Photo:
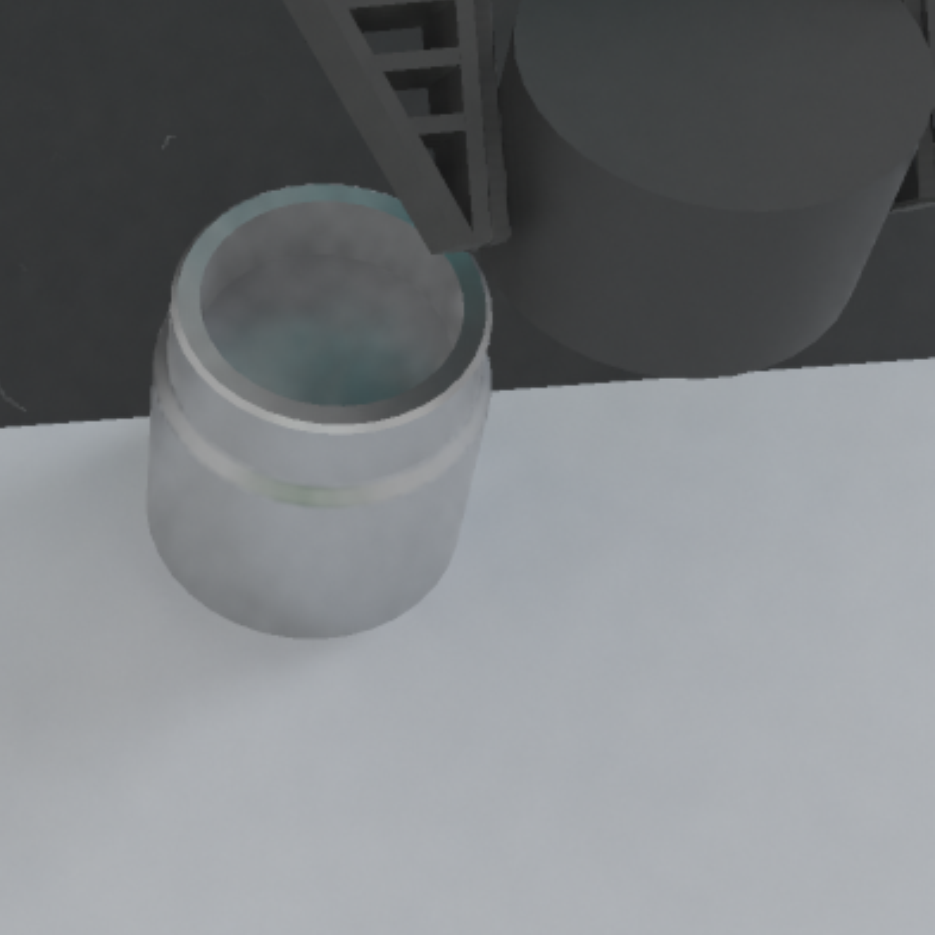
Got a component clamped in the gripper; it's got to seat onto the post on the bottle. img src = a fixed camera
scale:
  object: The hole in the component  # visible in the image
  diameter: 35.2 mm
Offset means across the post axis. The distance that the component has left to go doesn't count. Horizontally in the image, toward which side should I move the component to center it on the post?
The left.
